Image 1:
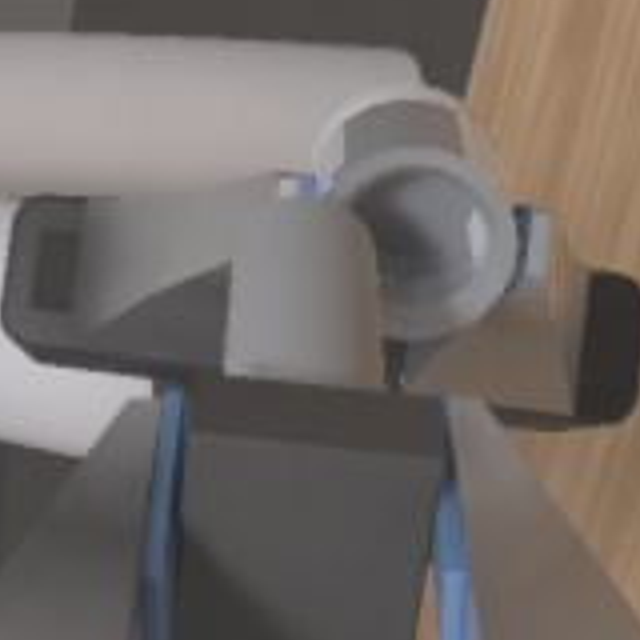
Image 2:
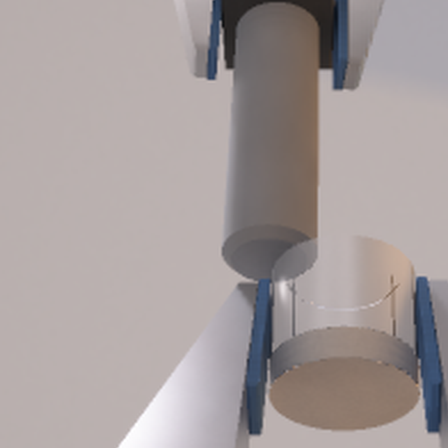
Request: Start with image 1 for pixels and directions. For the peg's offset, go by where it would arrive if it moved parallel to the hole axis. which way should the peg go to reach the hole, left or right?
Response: right
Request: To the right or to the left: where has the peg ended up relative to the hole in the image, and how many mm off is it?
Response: To the left, 13.2 mm
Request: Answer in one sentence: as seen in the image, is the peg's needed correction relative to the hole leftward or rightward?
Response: Its needed correction is rightward.
